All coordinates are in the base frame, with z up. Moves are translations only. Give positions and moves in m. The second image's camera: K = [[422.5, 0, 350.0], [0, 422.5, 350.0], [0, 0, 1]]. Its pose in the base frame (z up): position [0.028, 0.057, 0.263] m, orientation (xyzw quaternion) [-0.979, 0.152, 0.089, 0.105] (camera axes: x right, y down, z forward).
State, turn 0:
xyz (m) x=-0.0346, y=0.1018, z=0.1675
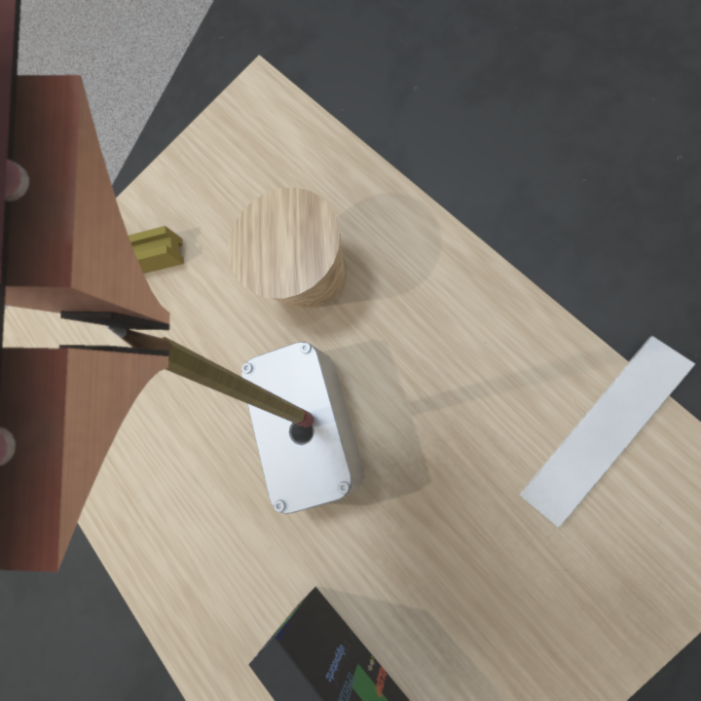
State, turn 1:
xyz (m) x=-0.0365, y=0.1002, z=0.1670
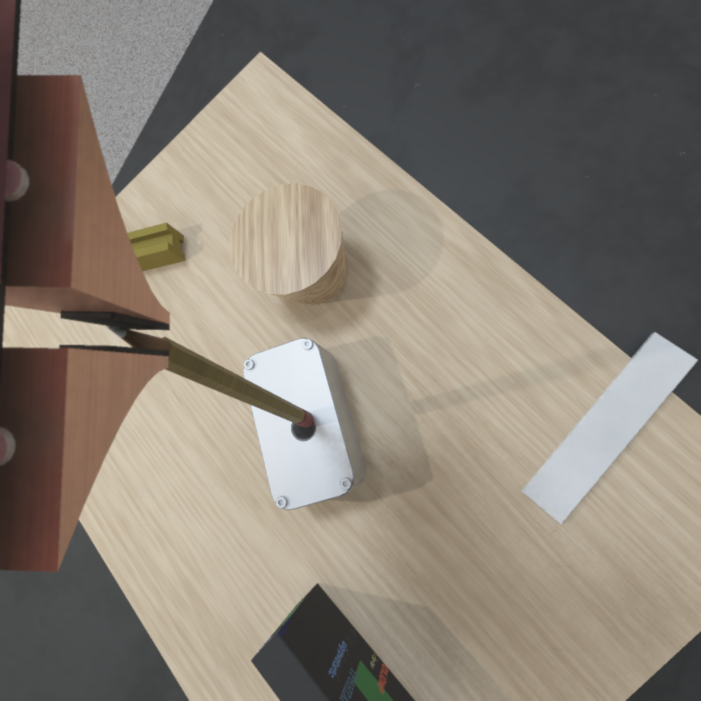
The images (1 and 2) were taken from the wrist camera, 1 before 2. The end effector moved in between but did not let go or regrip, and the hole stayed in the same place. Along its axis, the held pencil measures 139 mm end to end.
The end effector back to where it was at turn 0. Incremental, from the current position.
x=0.0019, y=0.0016, z=0.0005
